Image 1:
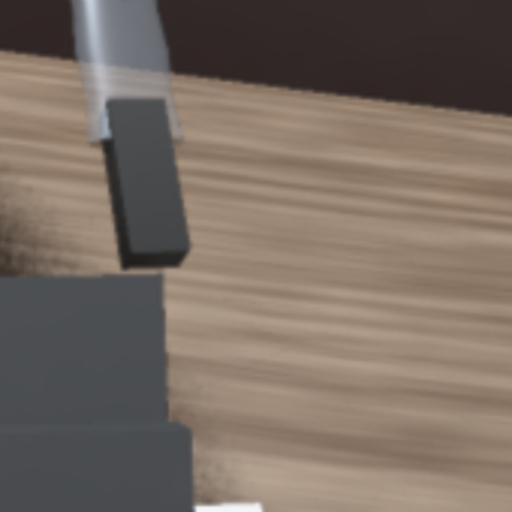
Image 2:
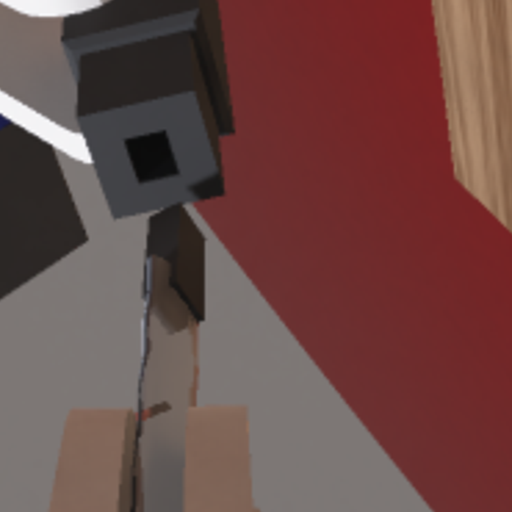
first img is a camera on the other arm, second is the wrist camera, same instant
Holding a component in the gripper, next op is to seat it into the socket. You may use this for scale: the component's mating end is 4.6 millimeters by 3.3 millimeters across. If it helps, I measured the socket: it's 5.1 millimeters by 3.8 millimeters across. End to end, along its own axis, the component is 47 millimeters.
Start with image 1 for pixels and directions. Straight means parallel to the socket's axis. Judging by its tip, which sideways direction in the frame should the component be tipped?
Left
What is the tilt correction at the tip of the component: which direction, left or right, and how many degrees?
Left, 7°
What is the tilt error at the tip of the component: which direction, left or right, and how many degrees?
Right, 7°
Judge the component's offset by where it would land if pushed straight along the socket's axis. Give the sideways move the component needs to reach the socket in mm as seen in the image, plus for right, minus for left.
-5.6 mm
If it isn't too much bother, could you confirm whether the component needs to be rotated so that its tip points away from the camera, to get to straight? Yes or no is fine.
No
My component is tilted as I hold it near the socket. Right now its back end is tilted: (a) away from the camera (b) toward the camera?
b
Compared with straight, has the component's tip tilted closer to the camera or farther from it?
Farther from the camera.
